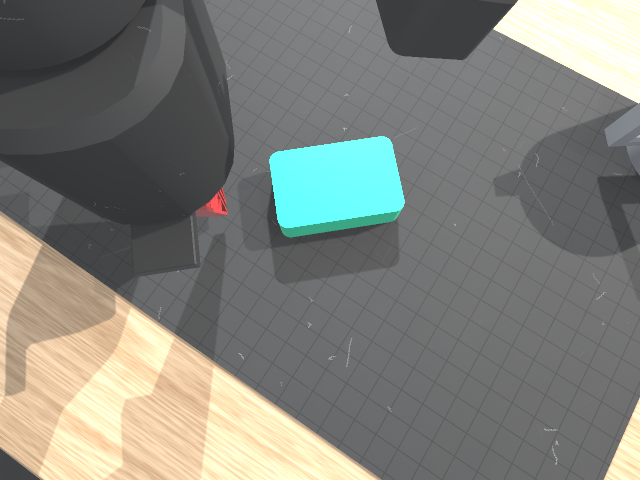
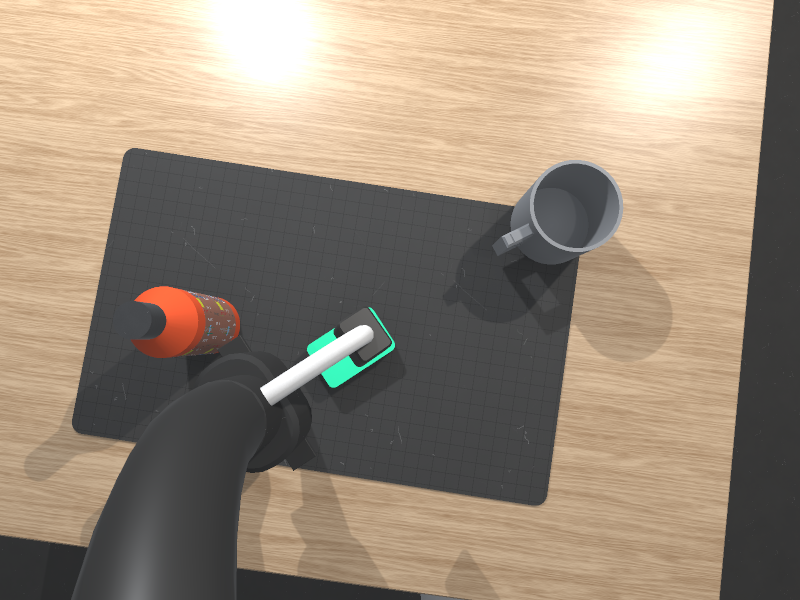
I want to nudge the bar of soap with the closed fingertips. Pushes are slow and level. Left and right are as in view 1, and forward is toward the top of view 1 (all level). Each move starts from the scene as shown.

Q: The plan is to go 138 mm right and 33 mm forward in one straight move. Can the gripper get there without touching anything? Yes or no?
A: No

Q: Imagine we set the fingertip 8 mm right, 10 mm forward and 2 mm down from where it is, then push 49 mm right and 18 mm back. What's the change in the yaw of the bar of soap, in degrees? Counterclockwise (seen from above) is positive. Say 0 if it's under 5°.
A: 17

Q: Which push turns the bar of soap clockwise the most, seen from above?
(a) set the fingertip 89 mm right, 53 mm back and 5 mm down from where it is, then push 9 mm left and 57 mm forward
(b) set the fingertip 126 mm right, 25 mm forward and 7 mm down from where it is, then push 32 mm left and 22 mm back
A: (b)

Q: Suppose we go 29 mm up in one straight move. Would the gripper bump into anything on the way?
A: No.

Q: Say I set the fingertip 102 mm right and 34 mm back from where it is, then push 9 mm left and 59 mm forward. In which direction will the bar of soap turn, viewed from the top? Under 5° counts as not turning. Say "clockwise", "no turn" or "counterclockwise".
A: counterclockwise

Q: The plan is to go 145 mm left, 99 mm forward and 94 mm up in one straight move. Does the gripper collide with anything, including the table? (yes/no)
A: yes

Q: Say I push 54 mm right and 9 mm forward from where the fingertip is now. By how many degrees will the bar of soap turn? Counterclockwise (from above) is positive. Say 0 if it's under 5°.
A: 0

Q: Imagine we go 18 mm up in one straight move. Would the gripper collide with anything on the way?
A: No.

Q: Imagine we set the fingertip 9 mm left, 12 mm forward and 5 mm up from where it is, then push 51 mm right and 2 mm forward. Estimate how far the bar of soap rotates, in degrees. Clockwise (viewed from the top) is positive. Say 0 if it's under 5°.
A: 0

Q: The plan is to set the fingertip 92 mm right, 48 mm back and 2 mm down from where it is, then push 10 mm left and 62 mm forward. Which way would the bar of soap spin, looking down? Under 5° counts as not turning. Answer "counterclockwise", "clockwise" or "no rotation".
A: counterclockwise

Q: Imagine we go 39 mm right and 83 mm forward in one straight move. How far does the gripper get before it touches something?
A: All the way
